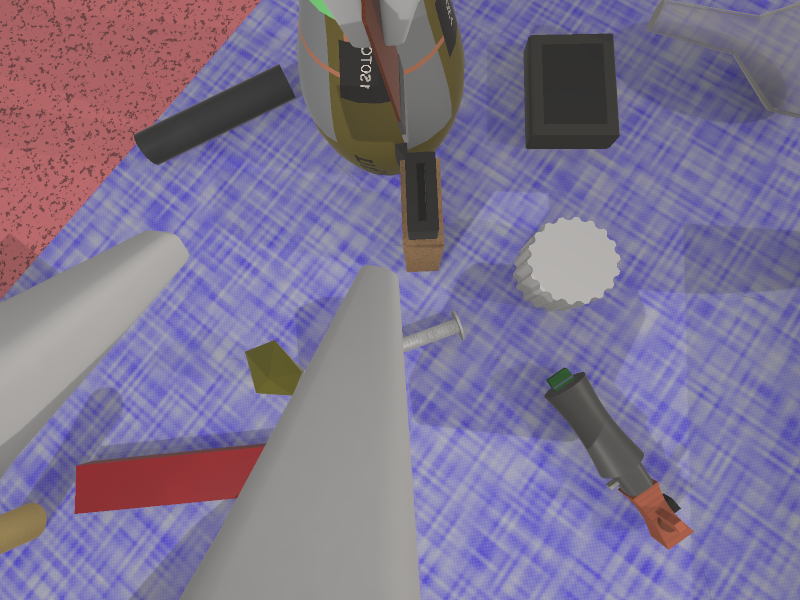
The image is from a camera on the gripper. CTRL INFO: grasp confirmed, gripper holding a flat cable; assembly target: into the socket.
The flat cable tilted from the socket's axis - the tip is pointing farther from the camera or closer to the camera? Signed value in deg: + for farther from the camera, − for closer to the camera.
3
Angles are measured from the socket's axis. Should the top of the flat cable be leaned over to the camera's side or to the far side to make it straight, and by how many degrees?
To the far side, 3 degrees.
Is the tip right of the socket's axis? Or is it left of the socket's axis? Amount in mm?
left, 4.2 mm
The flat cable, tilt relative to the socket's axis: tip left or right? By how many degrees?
right, 8°
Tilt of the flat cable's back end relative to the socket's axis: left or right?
left
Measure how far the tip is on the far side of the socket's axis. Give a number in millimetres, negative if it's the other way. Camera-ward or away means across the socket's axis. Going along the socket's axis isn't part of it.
15.6
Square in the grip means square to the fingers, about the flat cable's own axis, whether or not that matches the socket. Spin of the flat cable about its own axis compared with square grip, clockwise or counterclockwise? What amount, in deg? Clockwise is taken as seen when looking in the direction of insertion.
0°
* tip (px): x=405, y=111
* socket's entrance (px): x=421, y=191
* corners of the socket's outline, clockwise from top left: x=416, y=162, x=424, y=162, x=426, y=220, x=418, y=220
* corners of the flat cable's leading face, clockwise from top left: x=401, y=81, x=406, y=80, x=408, y=142, x=404, y=142
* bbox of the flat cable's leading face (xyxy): [401, 80, 408, 142]
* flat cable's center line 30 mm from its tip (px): x=377, y=21
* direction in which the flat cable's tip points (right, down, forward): [0.20, 0.09, 0.98]
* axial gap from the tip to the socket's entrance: 17.5 mm
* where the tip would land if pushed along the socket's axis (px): x=407, y=147
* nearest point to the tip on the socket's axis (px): x=421, y=162
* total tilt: 9°
